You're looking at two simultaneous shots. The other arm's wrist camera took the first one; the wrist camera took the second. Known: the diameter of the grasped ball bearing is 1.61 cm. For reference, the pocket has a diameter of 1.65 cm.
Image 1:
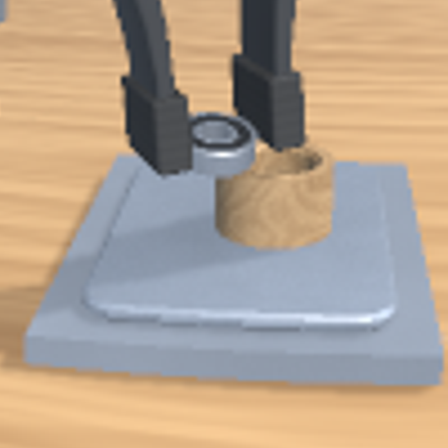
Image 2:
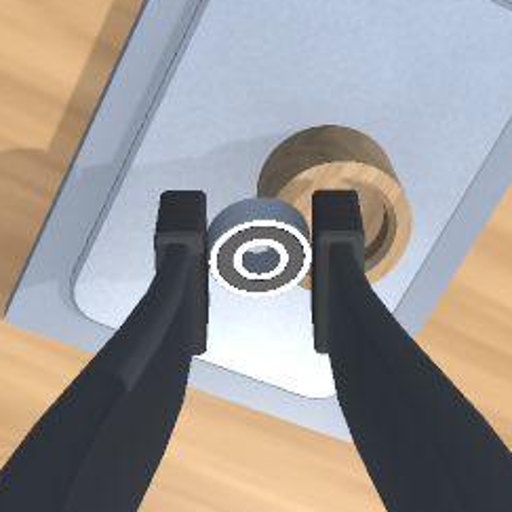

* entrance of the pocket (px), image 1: (275, 159)
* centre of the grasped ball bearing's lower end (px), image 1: (213, 154)
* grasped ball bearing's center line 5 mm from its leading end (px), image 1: (215, 132)
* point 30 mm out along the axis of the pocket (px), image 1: (279, 11)
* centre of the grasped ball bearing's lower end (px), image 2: (257, 237)
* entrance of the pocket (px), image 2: (338, 229)
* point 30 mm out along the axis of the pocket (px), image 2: (371, 330)
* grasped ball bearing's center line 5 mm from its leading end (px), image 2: (260, 259)
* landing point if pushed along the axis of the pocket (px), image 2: (256, 230)
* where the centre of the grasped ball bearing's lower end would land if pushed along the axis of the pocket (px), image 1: (213, 166)

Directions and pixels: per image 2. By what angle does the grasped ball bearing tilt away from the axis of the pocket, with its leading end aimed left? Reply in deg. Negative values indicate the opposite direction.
-3.4

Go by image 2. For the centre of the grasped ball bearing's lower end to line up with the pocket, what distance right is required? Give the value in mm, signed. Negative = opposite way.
+12.6

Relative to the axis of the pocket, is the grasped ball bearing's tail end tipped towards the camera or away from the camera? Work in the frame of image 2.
away

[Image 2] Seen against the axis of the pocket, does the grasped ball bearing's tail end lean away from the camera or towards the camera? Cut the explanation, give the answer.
away

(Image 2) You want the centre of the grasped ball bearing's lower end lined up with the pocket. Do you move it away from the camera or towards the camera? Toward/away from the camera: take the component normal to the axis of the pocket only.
away

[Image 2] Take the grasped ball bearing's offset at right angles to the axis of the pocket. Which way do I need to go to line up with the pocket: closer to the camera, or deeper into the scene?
Deeper into the scene.
